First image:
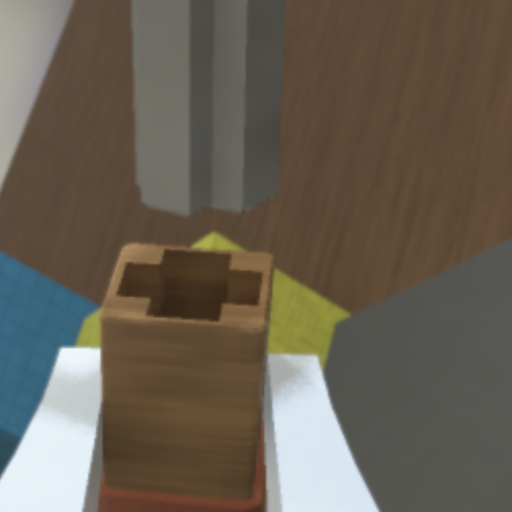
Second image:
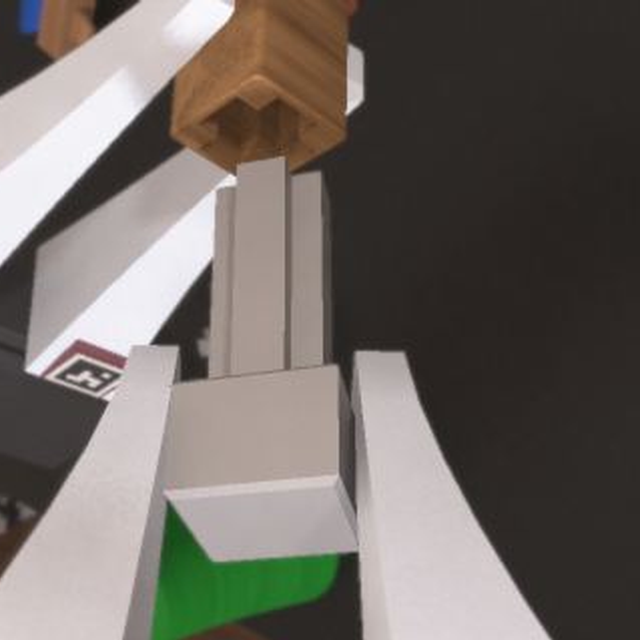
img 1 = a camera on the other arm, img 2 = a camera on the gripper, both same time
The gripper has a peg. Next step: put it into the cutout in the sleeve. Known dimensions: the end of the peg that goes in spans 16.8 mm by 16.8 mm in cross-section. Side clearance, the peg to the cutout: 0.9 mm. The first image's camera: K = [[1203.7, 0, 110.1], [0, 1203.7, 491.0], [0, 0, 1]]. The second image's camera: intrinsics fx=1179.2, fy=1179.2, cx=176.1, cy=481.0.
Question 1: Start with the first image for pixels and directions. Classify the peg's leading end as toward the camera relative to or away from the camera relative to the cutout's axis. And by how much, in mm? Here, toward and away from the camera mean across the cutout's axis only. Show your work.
The first image: tip at (205, 194), cutout at (190, 283)
The second image: tip at (273, 191), cutout at (257, 137)
Let g be the gap along the axis, d the offset away from the first image's camera, and s the offset to the right in the first image
s ≈ 1.6 mm
In the first image it looks 11.3 mm out along the axis: 0.88 g + 0.48 d = 11.3
In the second image it looks 8.2 mm out along the axis: 0.79 g - 0.49 d + 0.38 s = 8.2
Solving: g = 11.3 mm, d = 2.8 mm
=> away, 2.8 mm
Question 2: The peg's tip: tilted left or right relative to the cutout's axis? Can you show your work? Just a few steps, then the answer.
Tip at (205, 194)
20 mm back along its center line: (207, 32)
If it were straight, that would be at (212, 36)
The difference has a component of 5.3 px left
At about 8.45 px/mm, that's 5.3 / 8.45 = 0.6 mm
Its back end leans asin(0.6 / 20) = 2° that way, so its tip points right
=> right
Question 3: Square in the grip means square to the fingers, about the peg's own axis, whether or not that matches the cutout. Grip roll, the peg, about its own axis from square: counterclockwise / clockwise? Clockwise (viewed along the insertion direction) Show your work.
Across its tip, its midline runs from (159, 183) to (254, 207)
Square in the fingers, that would run from (170, 179) to (244, 211)
So it's rolled about 14° counterclockwise
=> counterclockwise
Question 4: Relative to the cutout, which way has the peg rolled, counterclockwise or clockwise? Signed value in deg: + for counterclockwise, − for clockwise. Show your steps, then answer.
Across its tip, its midline runs from (159, 183) to (254, 207)
Matched to the cutout, that would run from (147, 193) to (265, 196)
So it's rolled about 31° clockwise
=> -31
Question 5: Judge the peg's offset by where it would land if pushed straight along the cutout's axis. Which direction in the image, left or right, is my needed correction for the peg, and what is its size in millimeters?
Left, 1.6 mm
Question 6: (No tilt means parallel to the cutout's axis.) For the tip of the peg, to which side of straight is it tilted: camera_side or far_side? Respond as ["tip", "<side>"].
["tip", "camera_side"]
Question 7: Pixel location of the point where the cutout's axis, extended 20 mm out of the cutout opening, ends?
(195, 137)
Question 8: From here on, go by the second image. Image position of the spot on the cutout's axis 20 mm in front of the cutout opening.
(252, 241)
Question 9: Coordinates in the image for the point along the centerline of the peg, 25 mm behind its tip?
(271, 323)
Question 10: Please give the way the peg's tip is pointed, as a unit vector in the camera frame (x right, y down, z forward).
[0.05, -0.89, 0.44]
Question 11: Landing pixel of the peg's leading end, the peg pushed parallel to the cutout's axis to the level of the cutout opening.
(275, 133)
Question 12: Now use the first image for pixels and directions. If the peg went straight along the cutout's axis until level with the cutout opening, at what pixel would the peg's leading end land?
(202, 273)
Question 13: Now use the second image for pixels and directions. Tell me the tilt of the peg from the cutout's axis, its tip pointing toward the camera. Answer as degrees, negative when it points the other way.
-5
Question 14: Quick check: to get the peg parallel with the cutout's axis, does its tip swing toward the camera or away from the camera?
toward
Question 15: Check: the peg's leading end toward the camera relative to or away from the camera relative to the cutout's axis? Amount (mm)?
toward, 1.2 mm
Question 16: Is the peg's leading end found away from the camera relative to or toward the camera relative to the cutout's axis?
toward
